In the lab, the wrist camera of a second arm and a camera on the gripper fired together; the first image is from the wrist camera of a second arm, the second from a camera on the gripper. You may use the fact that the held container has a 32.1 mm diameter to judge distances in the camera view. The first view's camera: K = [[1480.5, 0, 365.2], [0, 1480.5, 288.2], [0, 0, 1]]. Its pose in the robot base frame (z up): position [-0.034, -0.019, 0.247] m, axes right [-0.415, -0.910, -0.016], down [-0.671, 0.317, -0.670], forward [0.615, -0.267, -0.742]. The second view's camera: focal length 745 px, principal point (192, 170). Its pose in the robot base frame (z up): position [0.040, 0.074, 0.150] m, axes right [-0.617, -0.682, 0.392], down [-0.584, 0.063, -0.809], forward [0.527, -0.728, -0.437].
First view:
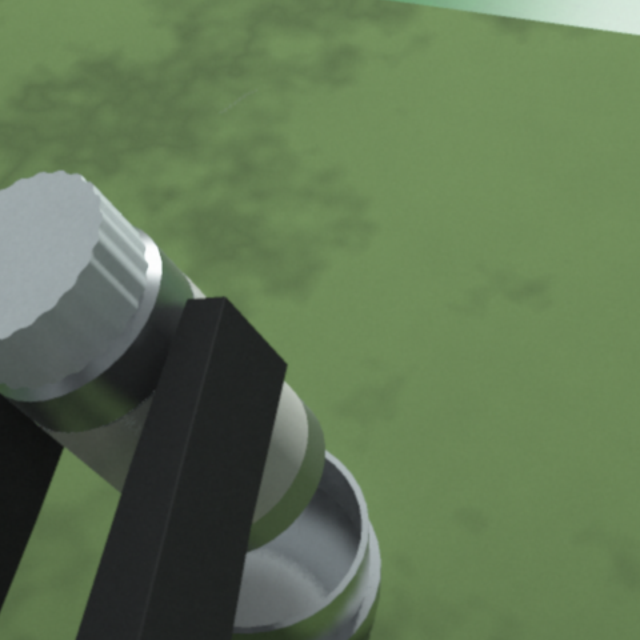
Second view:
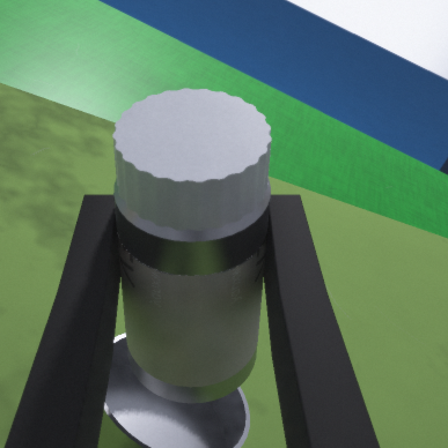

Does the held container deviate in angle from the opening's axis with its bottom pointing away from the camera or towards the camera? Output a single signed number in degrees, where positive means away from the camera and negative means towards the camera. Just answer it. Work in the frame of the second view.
19
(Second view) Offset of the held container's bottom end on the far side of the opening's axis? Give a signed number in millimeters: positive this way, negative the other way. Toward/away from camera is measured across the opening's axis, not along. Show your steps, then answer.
The second view: bottom at (192, 352), opening at (173, 391)
The first view: bottom at (249, 478), opening at (250, 526)
Let g be the gap along the axis, d the offset away from the second view's camera, and s the offset to the right in the second view
s ≈ -0.8 mm
In the second view it looks 10.5 mm out along the axis: 0.75 g + 0.66 d = 10.5
In the first view it looks 1.0 mm across the axis (right is positive): 0.73 d + 0.69 s = 1.0
Solving: g = 12.1 mm, d = 2.1 mm
So: 2.1
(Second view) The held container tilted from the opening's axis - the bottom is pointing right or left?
Right
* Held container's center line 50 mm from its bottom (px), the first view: (87, 325)
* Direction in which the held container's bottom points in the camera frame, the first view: [0.44, 0.56, 0.71]
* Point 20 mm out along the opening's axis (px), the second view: (205, 335)
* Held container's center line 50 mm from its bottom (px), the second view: (192, 203)
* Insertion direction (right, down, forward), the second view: [-0.39, 0.81, 0.44]
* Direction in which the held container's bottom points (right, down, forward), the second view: [0.00, 0.78, 0.63]
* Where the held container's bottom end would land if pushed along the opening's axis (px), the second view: (173, 385)
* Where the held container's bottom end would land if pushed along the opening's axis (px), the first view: (254, 516)
